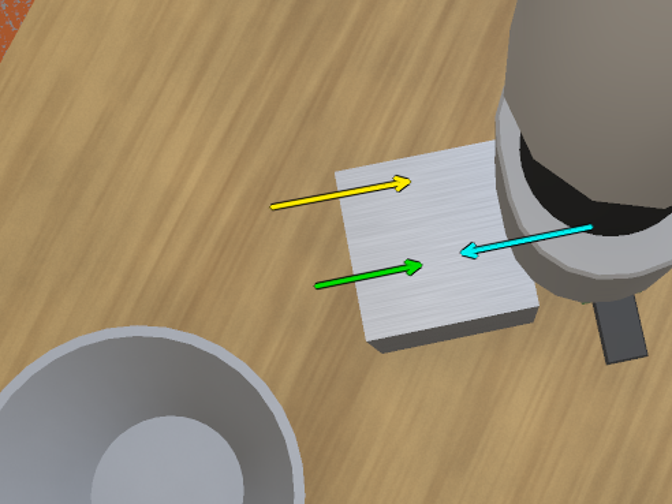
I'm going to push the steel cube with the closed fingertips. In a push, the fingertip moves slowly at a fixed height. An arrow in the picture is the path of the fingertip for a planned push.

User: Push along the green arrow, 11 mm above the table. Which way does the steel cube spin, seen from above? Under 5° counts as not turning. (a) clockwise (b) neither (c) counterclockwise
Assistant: b
